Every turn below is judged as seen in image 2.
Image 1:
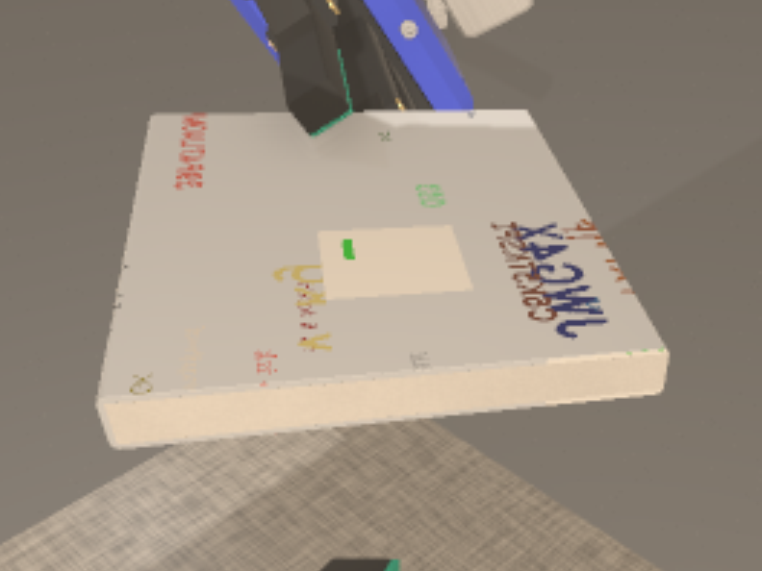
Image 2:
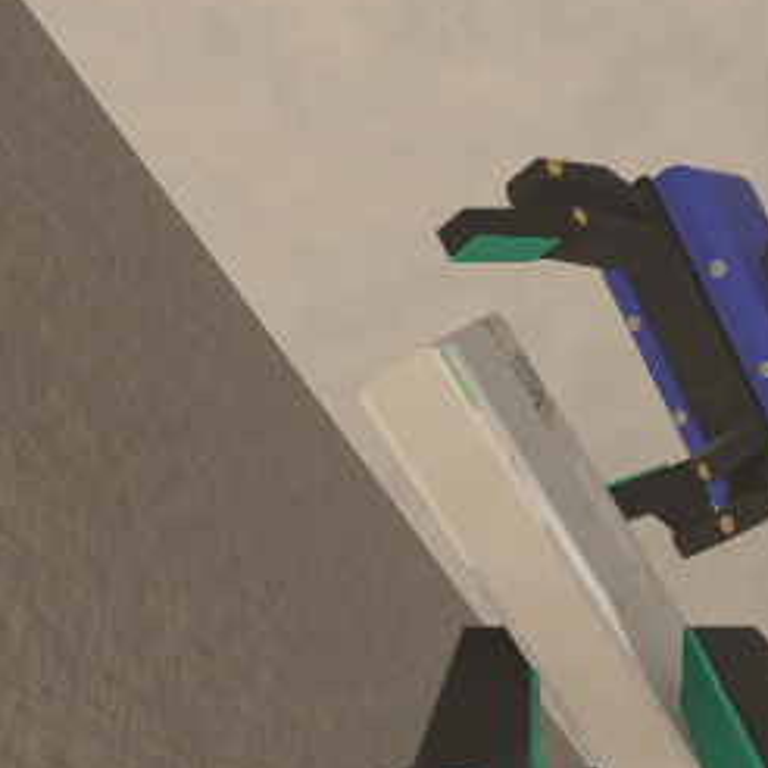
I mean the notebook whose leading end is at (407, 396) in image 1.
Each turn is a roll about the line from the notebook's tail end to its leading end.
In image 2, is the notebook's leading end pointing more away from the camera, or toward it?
Away

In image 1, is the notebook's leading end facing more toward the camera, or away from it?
Toward

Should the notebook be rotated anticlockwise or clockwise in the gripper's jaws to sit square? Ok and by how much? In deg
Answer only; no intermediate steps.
Clockwise, 31°
